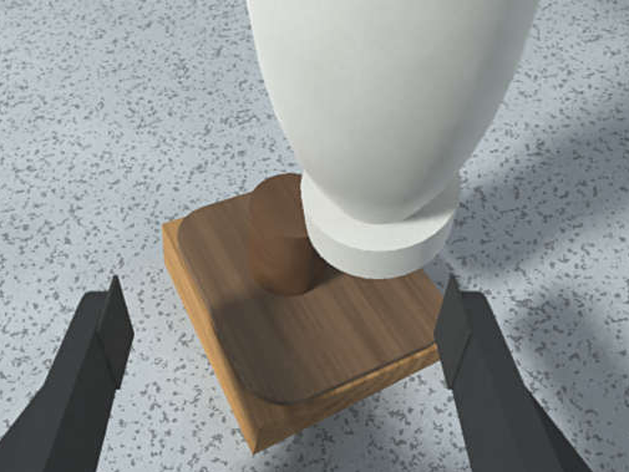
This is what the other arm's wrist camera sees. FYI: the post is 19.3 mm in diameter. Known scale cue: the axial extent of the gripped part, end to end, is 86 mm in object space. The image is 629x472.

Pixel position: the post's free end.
[293, 204]
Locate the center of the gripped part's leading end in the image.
[377, 215]
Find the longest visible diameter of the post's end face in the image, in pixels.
88 px
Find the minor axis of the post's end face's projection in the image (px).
64 px
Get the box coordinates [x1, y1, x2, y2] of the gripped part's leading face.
[306, 158, 451, 278]
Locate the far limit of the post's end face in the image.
[300, 174]
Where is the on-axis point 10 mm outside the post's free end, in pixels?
[296, 169]
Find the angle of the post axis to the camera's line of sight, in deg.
44 degrees
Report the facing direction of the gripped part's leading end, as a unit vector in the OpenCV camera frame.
[0.13, 0.42, 0.90]
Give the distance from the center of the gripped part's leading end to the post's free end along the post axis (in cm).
0.36 cm
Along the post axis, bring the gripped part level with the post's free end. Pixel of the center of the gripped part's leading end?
[374, 226]
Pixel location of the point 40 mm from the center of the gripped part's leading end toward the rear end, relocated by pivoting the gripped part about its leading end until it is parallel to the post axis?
[430, 31]
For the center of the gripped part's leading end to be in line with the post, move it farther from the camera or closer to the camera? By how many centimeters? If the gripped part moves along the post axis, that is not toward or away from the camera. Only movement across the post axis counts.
Farther, 0.25 cm
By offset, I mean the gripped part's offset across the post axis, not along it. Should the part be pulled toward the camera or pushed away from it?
pushed
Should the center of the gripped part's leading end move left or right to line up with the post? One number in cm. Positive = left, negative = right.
1.81
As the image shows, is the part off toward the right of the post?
Yes
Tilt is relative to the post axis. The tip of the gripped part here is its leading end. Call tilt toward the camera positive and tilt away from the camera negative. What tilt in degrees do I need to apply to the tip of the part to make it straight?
+11°
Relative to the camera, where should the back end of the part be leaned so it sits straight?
Away from the camera
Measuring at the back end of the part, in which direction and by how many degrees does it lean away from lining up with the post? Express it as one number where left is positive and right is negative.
+8°
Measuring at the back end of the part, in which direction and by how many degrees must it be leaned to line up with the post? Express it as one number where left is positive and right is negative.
-8°
